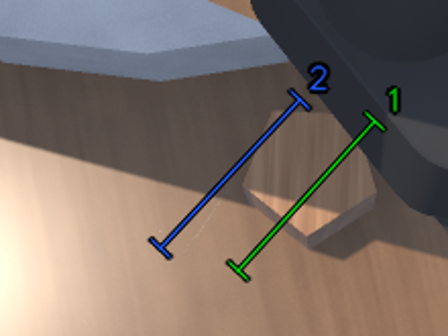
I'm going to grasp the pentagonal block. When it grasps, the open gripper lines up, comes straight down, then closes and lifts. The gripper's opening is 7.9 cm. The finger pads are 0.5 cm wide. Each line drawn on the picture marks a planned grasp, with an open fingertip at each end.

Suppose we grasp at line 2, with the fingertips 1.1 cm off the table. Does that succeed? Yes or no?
No
